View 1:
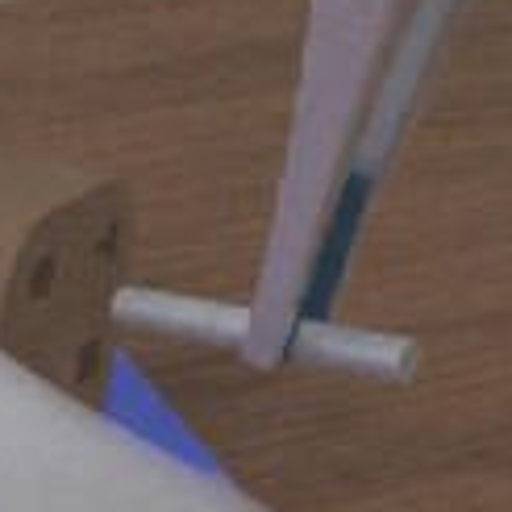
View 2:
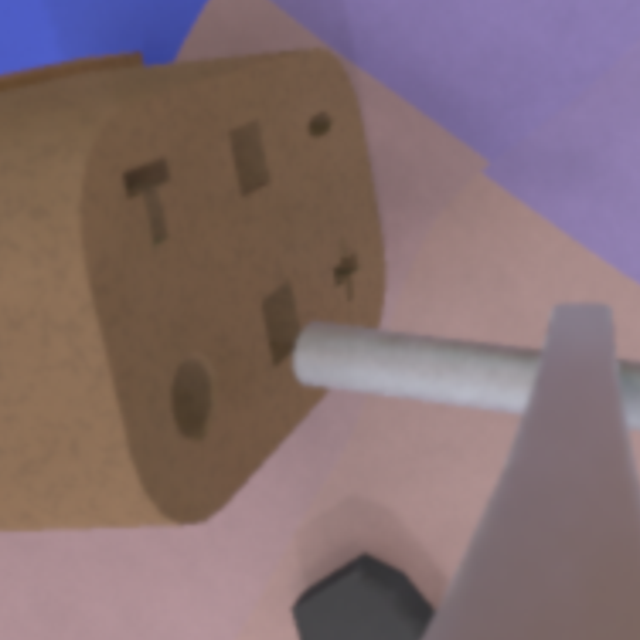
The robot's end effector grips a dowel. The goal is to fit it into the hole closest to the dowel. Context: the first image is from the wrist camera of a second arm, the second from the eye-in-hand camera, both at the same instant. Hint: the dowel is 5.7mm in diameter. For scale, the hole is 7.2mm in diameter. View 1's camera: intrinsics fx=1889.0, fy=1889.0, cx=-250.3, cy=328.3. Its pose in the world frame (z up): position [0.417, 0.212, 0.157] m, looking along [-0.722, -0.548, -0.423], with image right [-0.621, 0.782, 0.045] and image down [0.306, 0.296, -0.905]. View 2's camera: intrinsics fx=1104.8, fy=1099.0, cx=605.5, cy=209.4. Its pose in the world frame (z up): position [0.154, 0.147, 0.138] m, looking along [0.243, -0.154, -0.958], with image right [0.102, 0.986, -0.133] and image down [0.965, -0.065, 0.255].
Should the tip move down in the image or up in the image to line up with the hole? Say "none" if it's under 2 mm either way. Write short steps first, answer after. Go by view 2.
Tip at [311, 353], hole at [195, 396]
Gap along the axis ≈ 11.3 mm
Pushed straight in, it lands at [196, 359]
Its miss has a component of 36.8 px up in the image
Scale that way ≈ 10.92 px/mm
Offset = 36.8 / 10.92 = 3.4 mm
So: down
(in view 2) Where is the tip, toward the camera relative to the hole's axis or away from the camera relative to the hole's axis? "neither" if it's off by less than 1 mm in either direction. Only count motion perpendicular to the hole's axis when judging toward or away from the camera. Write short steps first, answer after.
View 2: tip at [311, 353], hole at [195, 396]
View 1: tip at [122, 305], hole at [44, 281]
Let g be the gap along the axis, d the offset away from view 2's camera, and s the offset downward in view 2
s ≈ -3.4 mm
In view 2 it looks 9.8 mm out along the axis: 0.87 g + 0.5 d + 0.01 s = 9.8
In view 1 it looks -0.1 mm across the axis (down is positive): 1.0 d + 0.06 s = -0.1
Solving: g = 11.2 mm, d = 0.1 mm
So: neither
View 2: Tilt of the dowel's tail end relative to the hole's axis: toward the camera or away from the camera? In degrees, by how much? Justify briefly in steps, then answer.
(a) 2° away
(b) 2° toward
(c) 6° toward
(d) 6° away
If it were straight, the dowel would be seen about 66° from end-on
It's seen about 60° from end-on
Its tail end leans 66 - 60 = 6° toward the camera, so its tip points away from the camera
So: c
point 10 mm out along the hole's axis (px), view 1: [105, 300]
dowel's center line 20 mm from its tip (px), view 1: [247, 329]
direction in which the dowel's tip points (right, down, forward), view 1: [-0.71, -0.17, 0.68]
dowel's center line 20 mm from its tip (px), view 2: [517, 379]
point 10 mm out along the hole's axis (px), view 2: [298, 391]
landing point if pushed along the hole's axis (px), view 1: [53, 283]
